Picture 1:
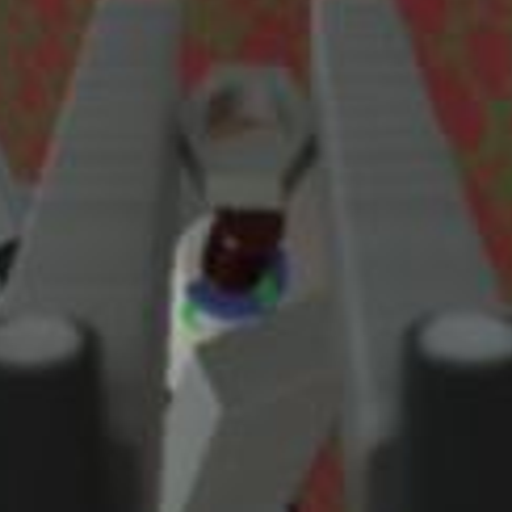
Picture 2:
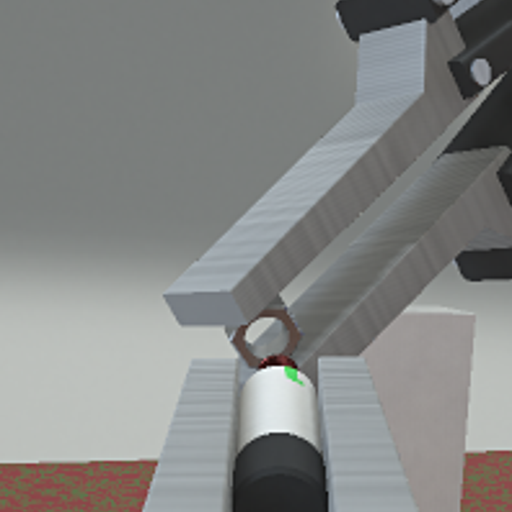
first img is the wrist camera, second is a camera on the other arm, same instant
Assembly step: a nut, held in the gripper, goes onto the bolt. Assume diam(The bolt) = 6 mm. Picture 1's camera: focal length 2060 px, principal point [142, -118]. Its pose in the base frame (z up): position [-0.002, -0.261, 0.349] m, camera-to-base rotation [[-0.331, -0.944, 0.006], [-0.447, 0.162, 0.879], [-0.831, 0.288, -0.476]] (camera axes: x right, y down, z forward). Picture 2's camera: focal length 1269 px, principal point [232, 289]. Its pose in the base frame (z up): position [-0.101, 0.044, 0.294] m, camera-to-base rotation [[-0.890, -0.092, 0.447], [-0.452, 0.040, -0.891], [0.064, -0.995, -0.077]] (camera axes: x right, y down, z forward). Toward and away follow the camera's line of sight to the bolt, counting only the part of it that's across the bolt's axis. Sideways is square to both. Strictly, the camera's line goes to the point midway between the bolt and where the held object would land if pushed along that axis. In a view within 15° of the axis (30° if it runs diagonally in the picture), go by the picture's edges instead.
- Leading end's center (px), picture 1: [247, 153]
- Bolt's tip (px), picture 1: [252, 217]
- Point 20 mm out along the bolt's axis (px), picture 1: [293, 121]
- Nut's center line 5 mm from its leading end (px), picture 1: [246, 120]
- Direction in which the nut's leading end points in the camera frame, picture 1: [0.05, 0.60, 0.80]
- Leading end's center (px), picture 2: [266, 337]
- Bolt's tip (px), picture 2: [278, 373]
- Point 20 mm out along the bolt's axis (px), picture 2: [277, 332]
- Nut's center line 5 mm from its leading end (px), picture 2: [261, 325]
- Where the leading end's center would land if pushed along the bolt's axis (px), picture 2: [266, 362]
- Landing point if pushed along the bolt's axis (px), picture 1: [225, 208]

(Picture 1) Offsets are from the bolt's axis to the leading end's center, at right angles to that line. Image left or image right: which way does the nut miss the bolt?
Image left

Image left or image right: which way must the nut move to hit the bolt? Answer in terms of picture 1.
Image right

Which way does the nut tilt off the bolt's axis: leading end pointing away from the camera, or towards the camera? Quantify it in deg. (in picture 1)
3 degrees towards

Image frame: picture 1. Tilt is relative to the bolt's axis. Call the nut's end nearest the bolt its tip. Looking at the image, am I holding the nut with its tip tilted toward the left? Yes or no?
No

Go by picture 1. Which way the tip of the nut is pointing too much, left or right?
It points too much to the right.

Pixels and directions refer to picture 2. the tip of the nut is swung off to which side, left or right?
right

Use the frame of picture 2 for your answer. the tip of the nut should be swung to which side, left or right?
left

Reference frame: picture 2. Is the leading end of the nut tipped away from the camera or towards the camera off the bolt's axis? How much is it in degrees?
5 degrees away

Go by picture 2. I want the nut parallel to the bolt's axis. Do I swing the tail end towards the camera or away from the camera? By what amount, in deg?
5 degrees away

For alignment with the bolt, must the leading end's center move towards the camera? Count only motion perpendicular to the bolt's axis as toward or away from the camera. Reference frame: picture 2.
No

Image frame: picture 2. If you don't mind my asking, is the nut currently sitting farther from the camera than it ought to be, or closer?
closer
